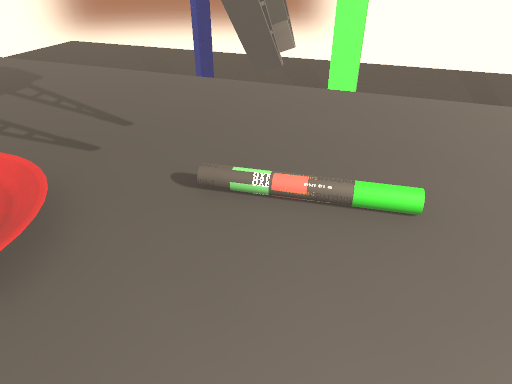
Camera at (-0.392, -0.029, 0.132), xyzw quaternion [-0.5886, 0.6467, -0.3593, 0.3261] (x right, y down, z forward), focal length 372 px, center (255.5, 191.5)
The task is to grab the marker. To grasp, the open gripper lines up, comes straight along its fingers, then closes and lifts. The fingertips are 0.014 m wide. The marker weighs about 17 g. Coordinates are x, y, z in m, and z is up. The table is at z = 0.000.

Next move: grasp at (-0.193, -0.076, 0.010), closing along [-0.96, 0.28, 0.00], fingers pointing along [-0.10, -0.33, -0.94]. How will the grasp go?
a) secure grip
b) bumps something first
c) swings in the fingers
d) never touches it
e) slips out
a
